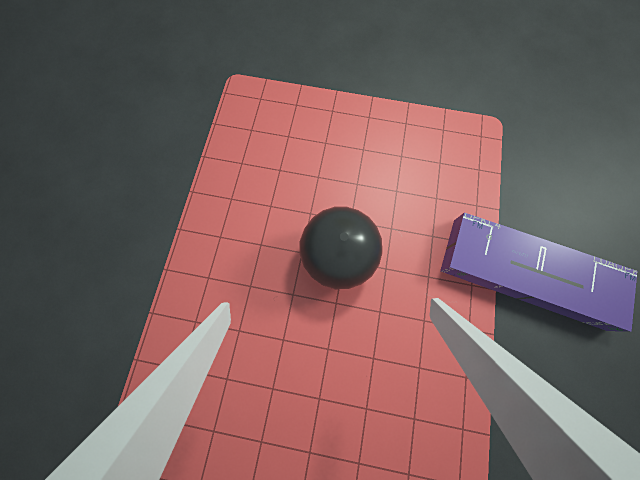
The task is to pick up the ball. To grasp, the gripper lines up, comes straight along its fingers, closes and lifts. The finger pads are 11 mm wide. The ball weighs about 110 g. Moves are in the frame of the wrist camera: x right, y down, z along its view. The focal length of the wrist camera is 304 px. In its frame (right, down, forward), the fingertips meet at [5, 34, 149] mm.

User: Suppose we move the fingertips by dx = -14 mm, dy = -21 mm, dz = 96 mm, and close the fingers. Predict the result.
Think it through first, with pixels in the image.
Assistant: Open fingertips: [248, 257] and [369, 255]
Their height above the table: 45 mm
Way in: a finger hits the ball at [372, 255].
Answer: A finger hits the ball on the way in.

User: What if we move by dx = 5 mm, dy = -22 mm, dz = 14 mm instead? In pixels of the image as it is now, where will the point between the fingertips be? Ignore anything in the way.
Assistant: [338, 262]

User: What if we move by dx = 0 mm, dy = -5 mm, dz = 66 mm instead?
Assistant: [327, 281]

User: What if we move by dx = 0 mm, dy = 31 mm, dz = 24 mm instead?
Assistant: [329, 354]

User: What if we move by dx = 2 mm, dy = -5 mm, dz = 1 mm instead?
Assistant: [335, 299]

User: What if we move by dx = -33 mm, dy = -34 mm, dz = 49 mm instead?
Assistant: [277, 239]

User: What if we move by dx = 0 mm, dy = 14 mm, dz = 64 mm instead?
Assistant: [327, 308]

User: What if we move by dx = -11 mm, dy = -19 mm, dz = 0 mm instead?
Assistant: [308, 271]

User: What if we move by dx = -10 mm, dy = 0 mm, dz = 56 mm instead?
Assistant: [312, 290]
